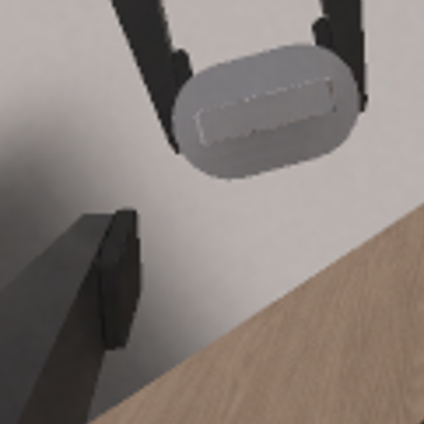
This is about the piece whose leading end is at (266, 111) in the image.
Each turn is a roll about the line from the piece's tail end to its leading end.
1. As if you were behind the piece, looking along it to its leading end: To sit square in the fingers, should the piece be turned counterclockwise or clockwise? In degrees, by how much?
2.6 degrees counterclockwise
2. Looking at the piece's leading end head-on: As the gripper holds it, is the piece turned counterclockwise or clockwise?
counterclockwise
